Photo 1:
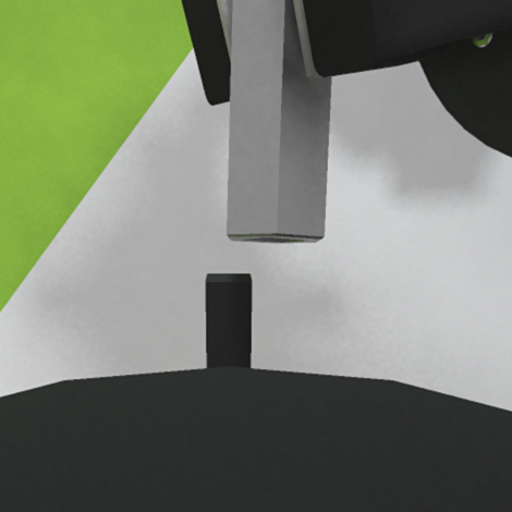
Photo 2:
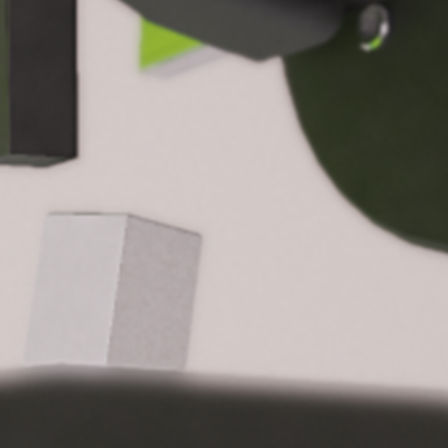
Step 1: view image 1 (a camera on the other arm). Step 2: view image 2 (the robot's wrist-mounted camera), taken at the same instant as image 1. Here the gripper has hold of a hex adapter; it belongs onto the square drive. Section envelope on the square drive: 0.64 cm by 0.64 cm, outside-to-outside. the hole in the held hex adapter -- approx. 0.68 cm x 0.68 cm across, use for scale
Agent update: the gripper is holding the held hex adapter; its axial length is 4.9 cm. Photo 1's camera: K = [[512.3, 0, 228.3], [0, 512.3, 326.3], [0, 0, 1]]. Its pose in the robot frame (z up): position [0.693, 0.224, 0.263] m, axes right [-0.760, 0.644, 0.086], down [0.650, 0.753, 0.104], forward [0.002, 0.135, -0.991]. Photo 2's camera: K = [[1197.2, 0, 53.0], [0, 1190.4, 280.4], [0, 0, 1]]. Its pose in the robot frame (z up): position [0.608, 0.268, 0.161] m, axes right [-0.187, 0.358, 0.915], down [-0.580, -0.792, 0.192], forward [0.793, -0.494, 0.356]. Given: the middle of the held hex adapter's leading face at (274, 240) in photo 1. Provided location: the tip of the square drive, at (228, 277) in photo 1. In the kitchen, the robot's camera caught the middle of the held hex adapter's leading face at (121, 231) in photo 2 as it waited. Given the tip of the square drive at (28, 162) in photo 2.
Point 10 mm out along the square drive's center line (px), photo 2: (29, 288)
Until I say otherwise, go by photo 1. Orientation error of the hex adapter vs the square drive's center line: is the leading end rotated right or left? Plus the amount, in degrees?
1 deg left
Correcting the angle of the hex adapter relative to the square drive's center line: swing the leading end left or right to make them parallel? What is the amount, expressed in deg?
1 deg right
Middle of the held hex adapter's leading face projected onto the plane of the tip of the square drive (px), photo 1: (272, 285)
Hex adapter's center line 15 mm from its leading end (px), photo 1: (278, 118)
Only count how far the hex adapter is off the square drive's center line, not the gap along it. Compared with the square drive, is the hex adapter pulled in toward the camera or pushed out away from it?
Pulled in
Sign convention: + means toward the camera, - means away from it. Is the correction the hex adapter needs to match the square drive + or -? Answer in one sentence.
The correction is -.
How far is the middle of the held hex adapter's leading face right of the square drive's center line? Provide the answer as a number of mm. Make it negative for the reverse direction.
+6
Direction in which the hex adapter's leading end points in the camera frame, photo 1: [-0.03, 0.99, 0.10]
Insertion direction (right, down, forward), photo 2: [-0.01, -1.00, 0.05]
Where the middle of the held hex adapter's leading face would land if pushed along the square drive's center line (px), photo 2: (120, 155)
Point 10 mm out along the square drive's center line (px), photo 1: (228, 204)
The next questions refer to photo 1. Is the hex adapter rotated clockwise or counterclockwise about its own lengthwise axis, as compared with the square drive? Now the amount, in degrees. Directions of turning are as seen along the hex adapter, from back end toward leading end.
27 deg counterclockwise
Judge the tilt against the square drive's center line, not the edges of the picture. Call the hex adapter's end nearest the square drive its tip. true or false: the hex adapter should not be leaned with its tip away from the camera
false
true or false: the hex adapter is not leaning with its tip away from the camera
true
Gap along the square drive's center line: 6 mm
